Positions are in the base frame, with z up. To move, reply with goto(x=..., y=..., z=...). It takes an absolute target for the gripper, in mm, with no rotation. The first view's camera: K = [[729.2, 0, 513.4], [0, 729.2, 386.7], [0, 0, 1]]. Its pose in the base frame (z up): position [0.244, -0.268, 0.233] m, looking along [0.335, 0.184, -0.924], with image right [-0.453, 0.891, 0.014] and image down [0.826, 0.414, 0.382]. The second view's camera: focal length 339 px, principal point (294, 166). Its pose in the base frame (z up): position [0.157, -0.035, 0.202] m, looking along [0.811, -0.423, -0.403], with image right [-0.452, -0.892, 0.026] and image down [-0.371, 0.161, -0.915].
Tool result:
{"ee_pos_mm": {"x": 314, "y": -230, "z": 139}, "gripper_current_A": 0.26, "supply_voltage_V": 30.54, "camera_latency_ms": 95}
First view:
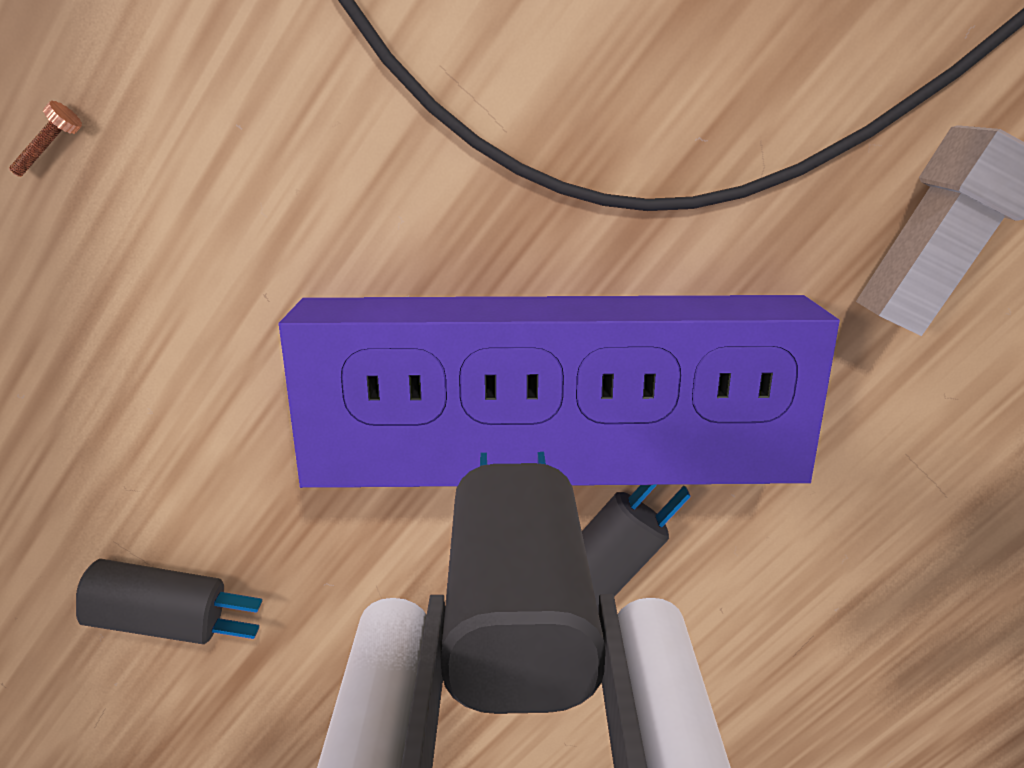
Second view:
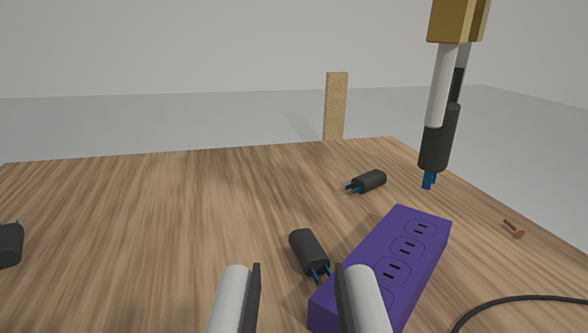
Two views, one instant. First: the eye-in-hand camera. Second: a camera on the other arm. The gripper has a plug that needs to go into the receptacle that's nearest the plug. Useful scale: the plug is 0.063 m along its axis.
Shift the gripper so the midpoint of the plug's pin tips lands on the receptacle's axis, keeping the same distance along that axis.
goto(x=319, y=-227, z=139)
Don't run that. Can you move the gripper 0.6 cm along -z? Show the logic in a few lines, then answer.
Now at {"x": 314, "y": -230, "z": 139}
Move by {"x": 0, "y": 0, "z": -6}
x: 314 + 0 = 314
y: -230 + 0 = -230
z: 139 - 6 = 133
So: goto(x=314, y=-230, z=133)
